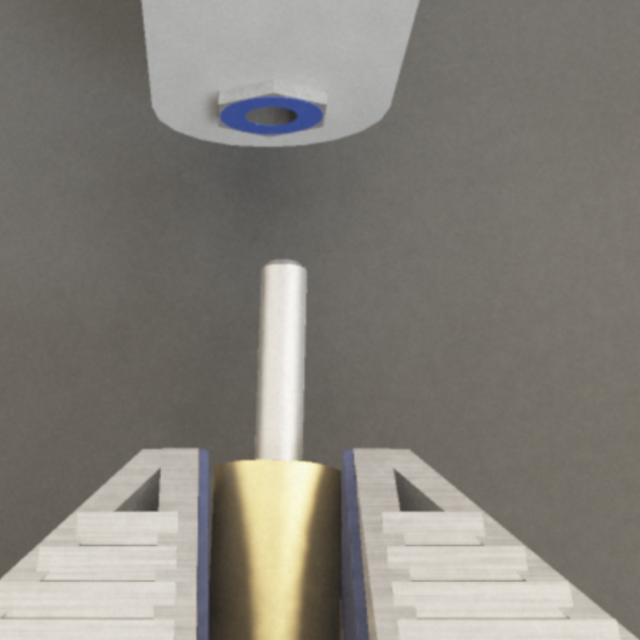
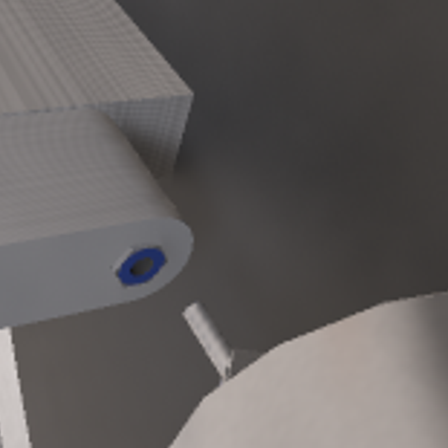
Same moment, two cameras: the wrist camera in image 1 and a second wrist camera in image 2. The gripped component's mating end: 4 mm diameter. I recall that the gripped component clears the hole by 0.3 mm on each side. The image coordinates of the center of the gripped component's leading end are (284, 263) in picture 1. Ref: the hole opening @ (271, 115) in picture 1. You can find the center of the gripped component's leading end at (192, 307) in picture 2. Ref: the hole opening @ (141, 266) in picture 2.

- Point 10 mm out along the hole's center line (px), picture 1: (273, 223)
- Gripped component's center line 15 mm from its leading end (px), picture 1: (279, 435)
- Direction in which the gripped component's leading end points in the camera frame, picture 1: [0.04, -0.93, 0.37]
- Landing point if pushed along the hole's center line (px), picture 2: (160, 259)
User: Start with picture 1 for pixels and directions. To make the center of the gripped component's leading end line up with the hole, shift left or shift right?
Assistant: Left
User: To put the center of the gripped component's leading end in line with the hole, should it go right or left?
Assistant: Left
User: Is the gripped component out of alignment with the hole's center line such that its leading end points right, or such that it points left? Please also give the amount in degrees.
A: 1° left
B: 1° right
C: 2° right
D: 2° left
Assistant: C
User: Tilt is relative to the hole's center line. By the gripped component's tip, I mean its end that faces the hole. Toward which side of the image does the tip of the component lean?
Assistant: Right
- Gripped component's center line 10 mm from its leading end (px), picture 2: (219, 351)
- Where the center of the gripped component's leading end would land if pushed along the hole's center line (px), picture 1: (281, 130)
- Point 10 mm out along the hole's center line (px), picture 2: (166, 305)
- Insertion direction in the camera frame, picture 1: [0.00, -0.93, 0.37]
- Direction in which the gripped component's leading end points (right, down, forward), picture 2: [-0.48, -0.67, 0.58]
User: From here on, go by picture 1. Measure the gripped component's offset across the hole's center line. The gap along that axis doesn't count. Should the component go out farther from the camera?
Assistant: No
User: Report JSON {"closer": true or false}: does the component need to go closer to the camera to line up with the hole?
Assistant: {"closer": true}
